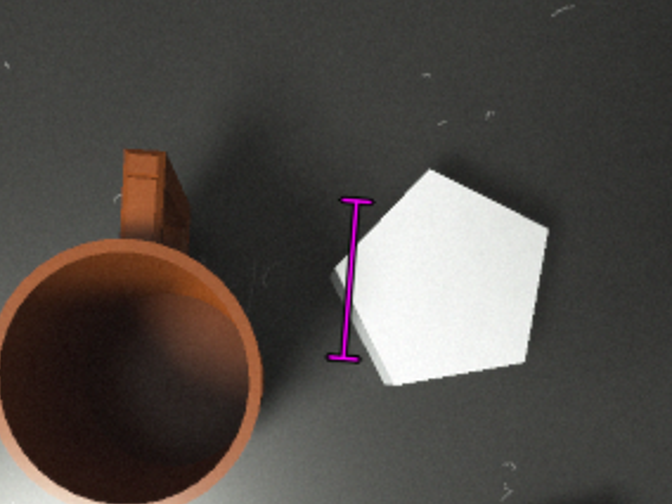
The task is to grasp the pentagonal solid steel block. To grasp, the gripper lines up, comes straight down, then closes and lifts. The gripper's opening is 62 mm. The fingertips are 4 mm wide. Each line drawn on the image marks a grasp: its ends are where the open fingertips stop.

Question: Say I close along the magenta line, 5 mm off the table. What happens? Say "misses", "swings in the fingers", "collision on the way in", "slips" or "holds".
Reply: slips
